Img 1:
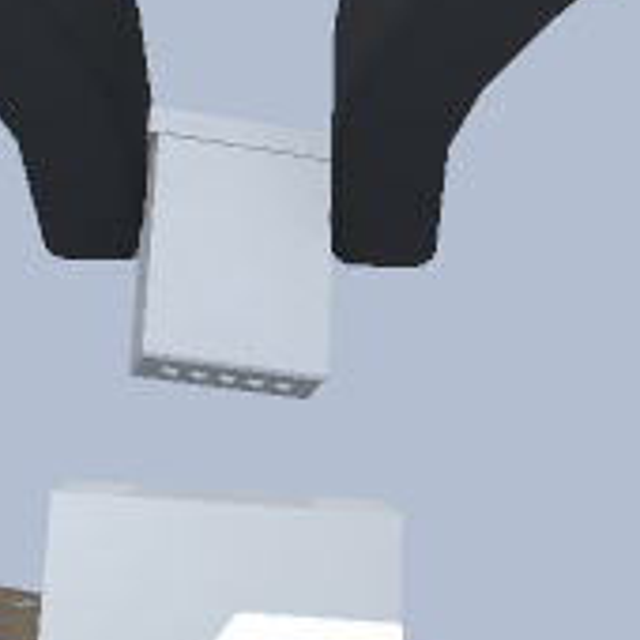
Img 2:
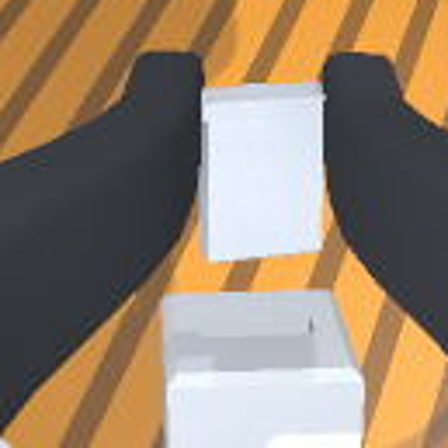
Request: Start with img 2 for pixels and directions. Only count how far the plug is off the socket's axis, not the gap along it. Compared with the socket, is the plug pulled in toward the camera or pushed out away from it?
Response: Pulled in
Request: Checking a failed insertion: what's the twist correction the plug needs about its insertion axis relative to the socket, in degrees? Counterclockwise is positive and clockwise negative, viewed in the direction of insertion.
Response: -11°
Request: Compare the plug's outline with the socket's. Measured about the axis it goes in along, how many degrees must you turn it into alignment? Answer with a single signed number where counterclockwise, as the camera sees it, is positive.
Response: -11 degrees
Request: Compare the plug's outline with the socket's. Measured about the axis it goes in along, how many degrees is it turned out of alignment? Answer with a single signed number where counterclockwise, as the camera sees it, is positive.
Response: +11 degrees
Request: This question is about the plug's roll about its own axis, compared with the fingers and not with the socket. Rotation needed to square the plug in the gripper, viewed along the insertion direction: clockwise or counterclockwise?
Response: Clockwise
